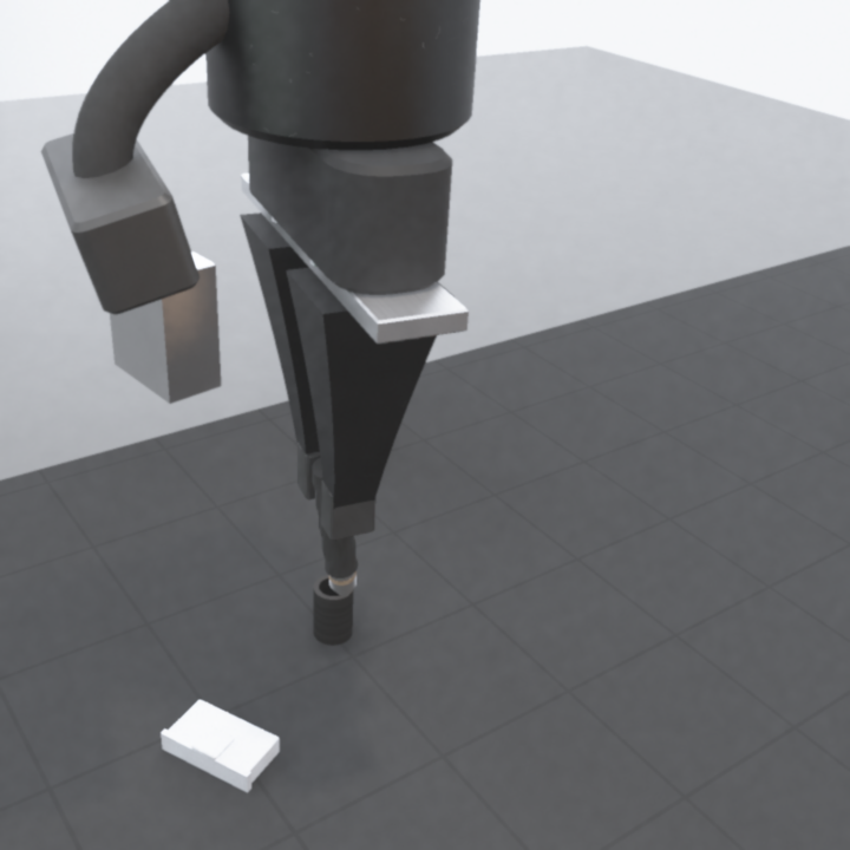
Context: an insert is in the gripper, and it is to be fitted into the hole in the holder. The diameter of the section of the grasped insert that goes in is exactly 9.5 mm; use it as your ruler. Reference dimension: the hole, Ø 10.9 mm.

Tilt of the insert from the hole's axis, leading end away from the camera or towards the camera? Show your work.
If it were straight, the insert would be seen about 51° from end-on
It's seen about 39° from end-on
Its top leans 51 - 39 = 12° towards the camera, so its leading end points away from the camera
Answer: Away

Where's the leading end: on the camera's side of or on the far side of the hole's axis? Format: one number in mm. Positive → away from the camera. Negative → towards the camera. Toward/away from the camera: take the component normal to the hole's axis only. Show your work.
Leading end at [344, 591], hole at [333, 586]
Gap along the axis ≈ 5.8 mm
Pushed straight in, it lands at [344, 603]
Its miss has a component of 17.0 px towards the camera
Scale that way ≈ 1.8 px/mm
Offset = 17.0 / 1.8 = 9.4 mm
Answer: -9.4

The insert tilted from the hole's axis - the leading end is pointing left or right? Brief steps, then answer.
Leading end at [344, 591]
20 mm back along its center line: [339, 554]
If it were straight, that would be at [345, 545]
The difference has a component of 5.4 px left
At about 2.93 px/mm, that's 5.4 / 2.93 = 1.8 mm
Its top leans asin(1.8 / 20) = 5° that way, so its leading end points right
Answer: Right
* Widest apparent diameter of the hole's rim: 30 px
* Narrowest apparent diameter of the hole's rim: 19 px
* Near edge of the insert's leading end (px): [344, 596]
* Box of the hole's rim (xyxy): [318, 577, 348, 596]
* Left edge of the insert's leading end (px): [338, 591]
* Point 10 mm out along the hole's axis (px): [334, 564]
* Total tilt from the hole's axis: 13°
